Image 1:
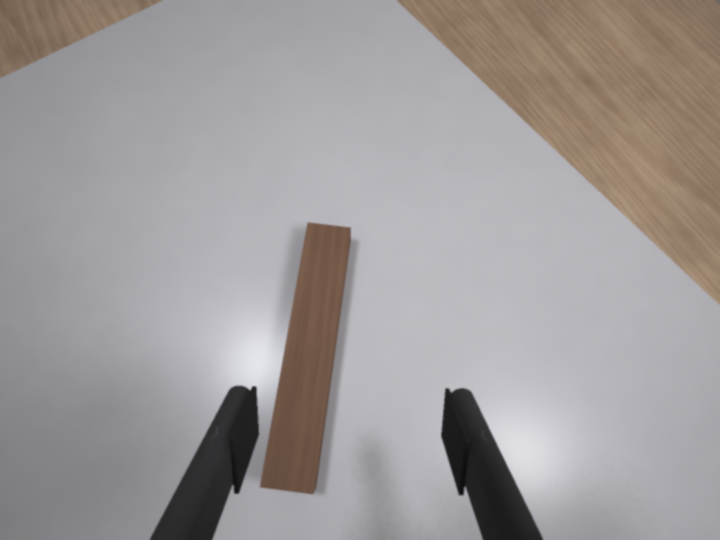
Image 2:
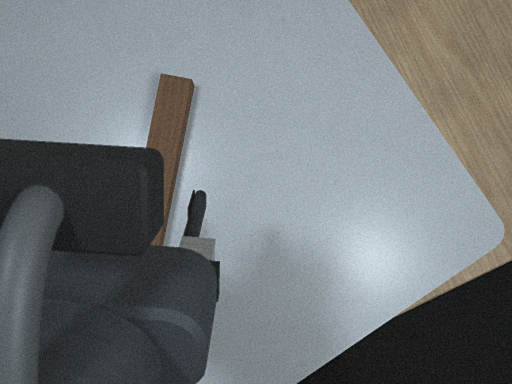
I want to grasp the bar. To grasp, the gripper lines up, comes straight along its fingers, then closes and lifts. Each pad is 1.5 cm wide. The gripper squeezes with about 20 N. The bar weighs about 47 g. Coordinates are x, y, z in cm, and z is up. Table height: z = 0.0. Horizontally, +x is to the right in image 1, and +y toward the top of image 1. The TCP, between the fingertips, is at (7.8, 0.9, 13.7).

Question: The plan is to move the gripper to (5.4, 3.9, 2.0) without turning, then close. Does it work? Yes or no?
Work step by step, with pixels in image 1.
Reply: Open fingertips: (264, 352) and (351, 354)
Their height above the table: 2.0 cm
Way in: clear.
The fingers overlap it by 0.5 cm from their tips.
Width at the pads: 2.7 cm
Once gripped, the pads press on it about 10° from head-on.
Weight: about 47 g
Center of mass: (311, 346)
The pads can hold that.
Answer: Yes

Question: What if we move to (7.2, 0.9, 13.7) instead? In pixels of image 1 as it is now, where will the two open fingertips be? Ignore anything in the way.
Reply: (238, 410) and (423, 412)

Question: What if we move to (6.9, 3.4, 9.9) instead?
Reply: (260, 338) and (392, 340)

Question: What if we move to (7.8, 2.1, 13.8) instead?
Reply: (260, 361) and (440, 363)

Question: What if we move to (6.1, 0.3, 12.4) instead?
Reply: (207, 430) and (377, 432)
